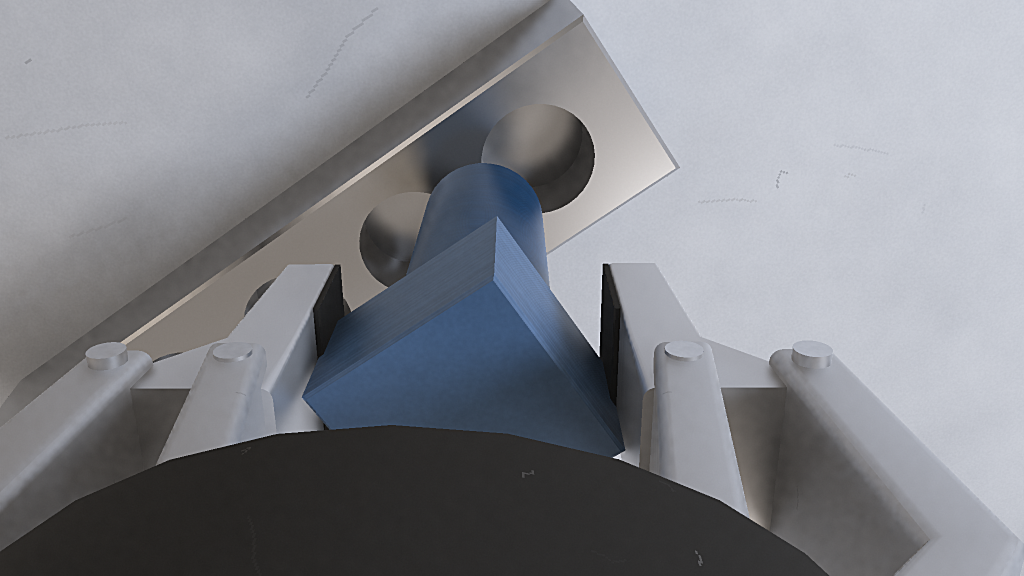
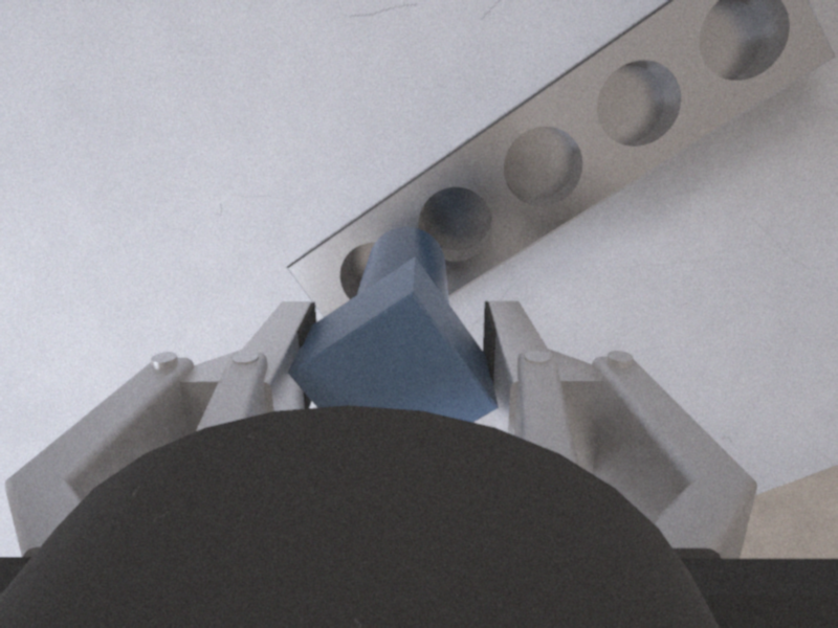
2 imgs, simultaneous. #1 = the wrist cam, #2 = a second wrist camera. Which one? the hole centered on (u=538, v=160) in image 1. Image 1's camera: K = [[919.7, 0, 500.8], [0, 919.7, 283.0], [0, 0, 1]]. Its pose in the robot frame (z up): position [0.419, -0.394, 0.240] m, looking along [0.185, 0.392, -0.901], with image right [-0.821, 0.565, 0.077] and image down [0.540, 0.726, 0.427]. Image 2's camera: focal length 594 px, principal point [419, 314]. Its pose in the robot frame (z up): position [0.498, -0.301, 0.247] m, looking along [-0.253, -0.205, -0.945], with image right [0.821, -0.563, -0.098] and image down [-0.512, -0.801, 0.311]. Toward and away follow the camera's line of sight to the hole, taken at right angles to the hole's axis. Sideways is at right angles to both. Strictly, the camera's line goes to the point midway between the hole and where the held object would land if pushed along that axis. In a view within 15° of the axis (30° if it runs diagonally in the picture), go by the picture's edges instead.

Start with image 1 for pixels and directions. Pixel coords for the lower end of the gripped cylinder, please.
[483, 220]

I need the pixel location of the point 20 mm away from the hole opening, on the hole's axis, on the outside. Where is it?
[549, 188]

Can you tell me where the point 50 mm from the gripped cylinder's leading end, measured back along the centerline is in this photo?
[475, 310]

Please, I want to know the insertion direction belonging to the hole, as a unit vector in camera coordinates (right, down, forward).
[-0.08, -0.43, 0.90]

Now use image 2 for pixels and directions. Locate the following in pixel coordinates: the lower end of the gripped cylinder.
[406, 264]

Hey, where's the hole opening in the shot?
[374, 277]

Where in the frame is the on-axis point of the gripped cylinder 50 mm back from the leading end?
[401, 319]

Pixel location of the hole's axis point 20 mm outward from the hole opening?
[365, 292]

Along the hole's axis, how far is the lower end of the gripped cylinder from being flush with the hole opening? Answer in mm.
14.6 mm

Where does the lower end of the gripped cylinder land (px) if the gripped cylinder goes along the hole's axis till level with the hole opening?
[411, 254]

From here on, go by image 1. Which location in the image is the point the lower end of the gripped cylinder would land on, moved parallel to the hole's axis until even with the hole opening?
[480, 197]

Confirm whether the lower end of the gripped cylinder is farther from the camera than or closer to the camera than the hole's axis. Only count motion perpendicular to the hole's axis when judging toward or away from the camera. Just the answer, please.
farther

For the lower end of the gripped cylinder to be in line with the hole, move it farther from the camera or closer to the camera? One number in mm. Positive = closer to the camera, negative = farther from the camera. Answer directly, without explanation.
5.3

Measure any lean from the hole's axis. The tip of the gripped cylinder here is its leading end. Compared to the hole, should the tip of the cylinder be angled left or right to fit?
Left.

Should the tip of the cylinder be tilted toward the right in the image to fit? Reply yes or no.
no

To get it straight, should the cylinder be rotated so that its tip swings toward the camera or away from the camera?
Toward the camera

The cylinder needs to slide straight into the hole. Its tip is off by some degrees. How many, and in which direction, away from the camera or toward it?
5 degrees, away from the camera.

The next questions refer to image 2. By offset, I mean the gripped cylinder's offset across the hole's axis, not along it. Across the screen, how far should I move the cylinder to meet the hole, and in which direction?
7.3 mm to the left

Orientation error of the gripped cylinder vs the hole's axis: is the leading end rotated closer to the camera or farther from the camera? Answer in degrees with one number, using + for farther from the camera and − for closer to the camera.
-1
